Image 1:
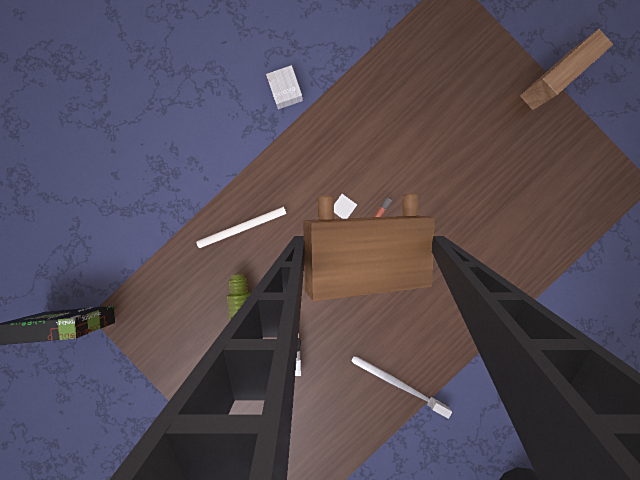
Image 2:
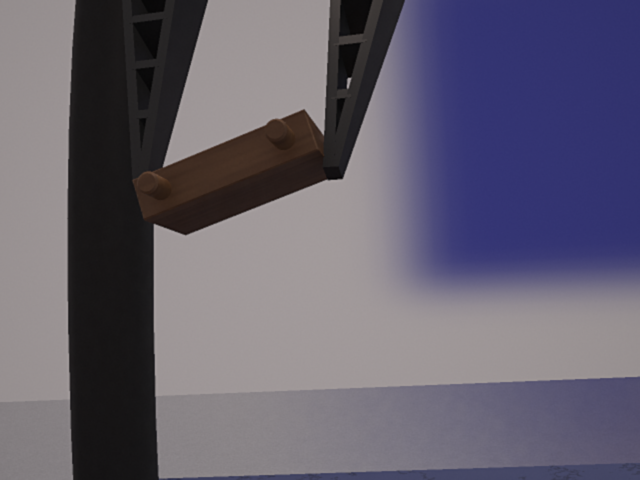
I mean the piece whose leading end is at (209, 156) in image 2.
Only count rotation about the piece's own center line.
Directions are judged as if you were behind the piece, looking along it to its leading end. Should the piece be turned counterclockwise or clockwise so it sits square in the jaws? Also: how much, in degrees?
Counterclockwise, 18°
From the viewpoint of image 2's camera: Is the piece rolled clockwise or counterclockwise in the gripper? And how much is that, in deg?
Counterclockwise, 18°
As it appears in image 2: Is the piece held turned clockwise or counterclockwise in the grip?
Counterclockwise
